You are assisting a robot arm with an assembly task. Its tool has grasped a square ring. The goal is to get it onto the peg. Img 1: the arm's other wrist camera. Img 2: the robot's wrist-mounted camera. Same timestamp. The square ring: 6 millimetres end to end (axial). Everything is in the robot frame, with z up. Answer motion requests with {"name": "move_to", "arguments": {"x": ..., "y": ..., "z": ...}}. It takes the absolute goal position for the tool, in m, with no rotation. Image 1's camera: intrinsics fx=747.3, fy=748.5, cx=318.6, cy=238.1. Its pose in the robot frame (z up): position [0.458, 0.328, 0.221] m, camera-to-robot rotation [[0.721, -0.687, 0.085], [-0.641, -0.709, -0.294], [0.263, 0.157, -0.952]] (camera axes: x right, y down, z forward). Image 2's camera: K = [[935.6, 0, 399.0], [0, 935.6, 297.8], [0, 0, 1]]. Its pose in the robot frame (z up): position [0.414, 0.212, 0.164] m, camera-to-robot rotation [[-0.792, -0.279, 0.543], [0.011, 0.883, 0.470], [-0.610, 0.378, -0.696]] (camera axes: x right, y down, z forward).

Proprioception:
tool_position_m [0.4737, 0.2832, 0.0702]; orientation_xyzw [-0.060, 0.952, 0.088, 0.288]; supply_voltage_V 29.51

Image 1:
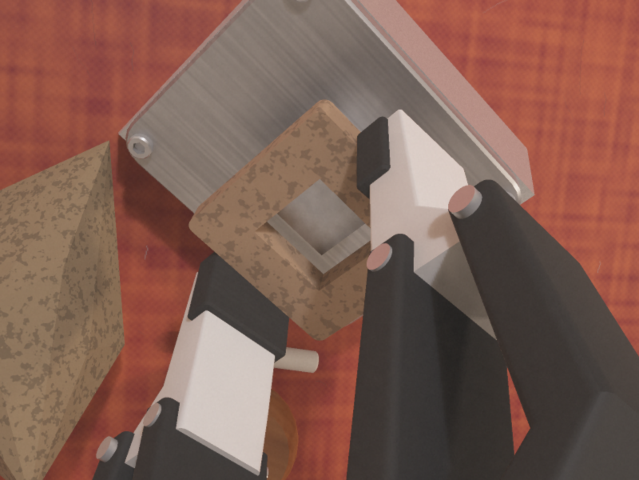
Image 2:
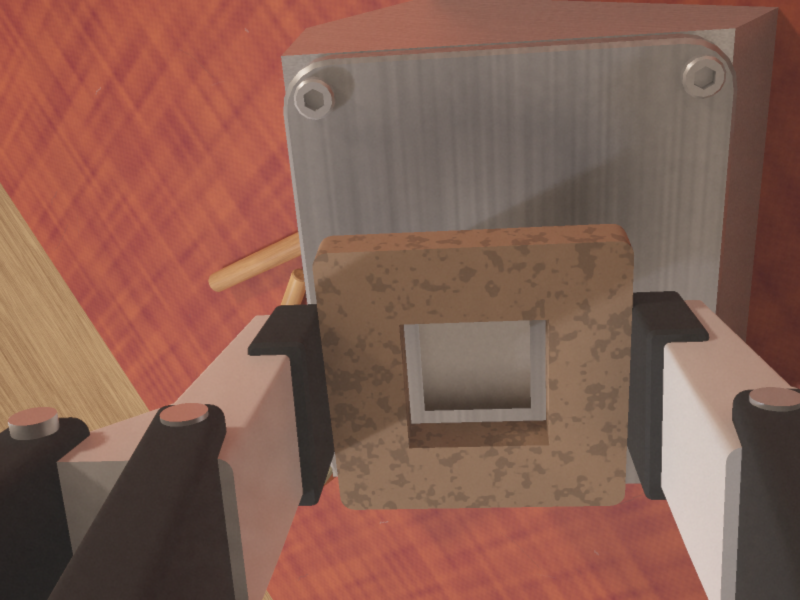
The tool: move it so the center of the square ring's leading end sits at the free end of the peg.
{"name": "move_to", "arguments": {"x": 0.4747, "y": 0.2844, "z": 0.0686}}
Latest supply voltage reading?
29.51 V
